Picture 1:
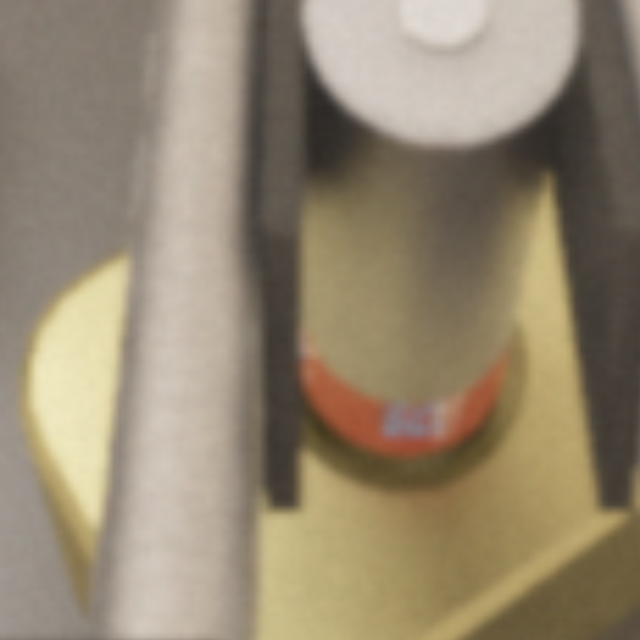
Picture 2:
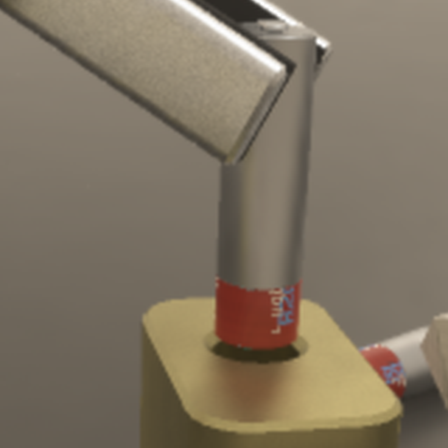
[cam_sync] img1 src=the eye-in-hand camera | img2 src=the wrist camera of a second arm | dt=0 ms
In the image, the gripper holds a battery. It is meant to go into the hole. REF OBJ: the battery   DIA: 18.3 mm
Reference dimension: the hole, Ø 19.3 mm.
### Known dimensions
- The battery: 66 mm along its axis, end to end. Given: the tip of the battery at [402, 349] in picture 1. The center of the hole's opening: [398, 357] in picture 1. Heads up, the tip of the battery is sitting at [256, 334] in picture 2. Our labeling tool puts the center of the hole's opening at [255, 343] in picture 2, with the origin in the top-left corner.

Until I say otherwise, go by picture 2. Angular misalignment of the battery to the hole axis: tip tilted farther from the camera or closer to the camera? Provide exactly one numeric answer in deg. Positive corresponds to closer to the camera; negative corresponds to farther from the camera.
0
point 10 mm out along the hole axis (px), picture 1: [403, 318]
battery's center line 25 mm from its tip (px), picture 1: [414, 242]
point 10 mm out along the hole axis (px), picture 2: [258, 299]
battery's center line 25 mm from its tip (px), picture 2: [261, 223]
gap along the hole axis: 2.1 mm
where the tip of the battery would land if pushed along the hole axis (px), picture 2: [255, 343]
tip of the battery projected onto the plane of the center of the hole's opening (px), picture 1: [401, 357]
